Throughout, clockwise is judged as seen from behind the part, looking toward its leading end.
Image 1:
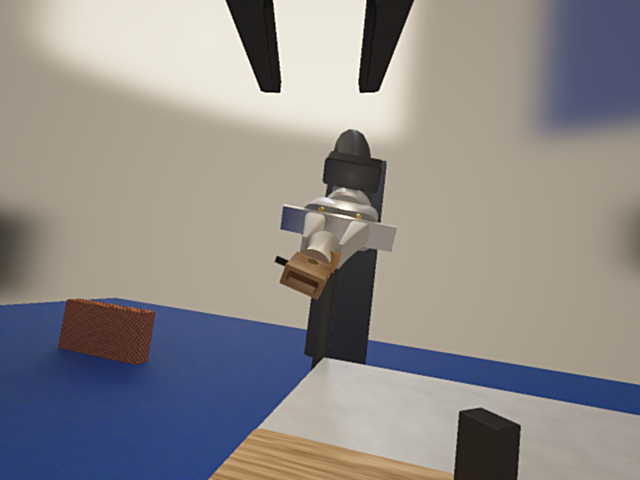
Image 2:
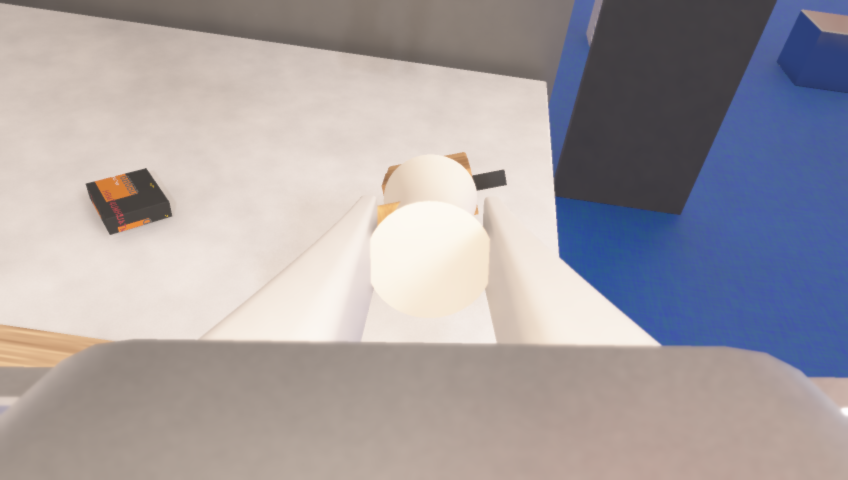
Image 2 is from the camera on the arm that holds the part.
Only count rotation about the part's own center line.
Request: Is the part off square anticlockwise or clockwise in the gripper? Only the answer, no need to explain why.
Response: Anticlockwise
